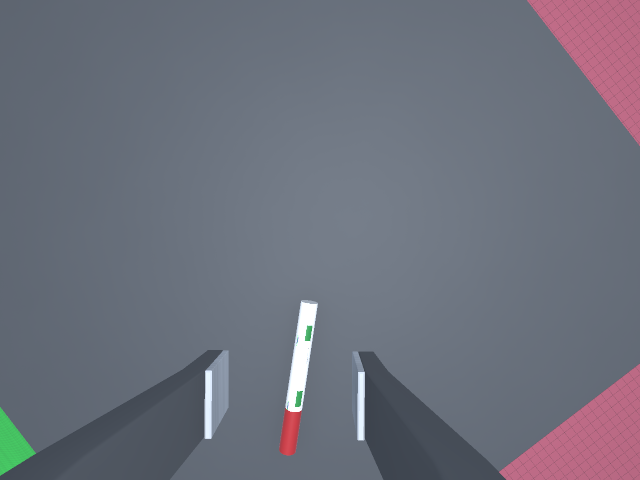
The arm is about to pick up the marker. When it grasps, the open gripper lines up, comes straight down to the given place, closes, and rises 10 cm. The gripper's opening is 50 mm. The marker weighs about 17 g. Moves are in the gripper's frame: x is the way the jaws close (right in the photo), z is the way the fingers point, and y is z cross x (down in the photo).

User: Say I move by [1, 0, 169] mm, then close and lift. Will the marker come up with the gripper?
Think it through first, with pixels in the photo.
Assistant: Open fingertips: [281, 301] and [335, 301]
Their height above the table: 14 mm
Way in: clear.
The fingers overlap it by 2 mm from their tips.
They meet a corner or a slope.
That's too steep for friction to hold.
Answer: No
